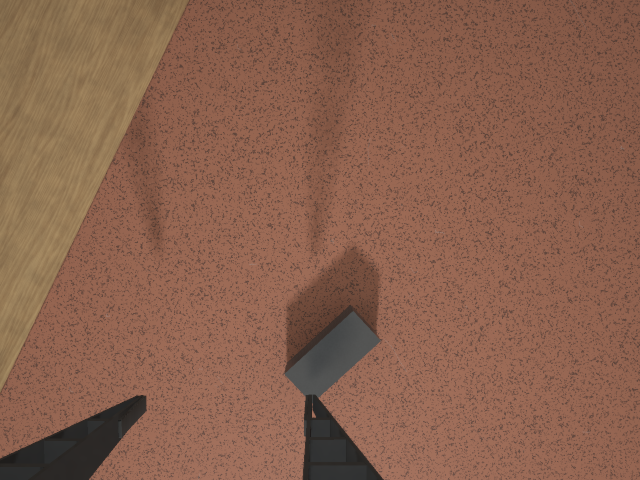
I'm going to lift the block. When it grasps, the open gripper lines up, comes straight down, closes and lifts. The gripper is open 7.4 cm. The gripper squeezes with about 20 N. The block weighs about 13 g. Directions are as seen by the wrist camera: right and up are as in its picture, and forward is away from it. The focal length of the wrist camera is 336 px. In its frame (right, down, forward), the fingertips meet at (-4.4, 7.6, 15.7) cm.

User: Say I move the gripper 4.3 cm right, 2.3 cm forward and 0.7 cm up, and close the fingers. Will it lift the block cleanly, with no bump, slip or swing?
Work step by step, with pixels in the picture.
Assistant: Open fingertips: (248, 369) and (387, 369)
Their height above the table: 0.8 cm
Way in: clear.
The fingers overlap it by 0.6 cm from their tips.
Width at the pads: 3.4 cm
Once gripped, the pads press on it about 10° from head-on.
Weight: about 13 g
Center of mass: (332, 352), 1.2 cm horizontally from the middle of where it's gripped
The pads can hold that.
Answer: Yes.
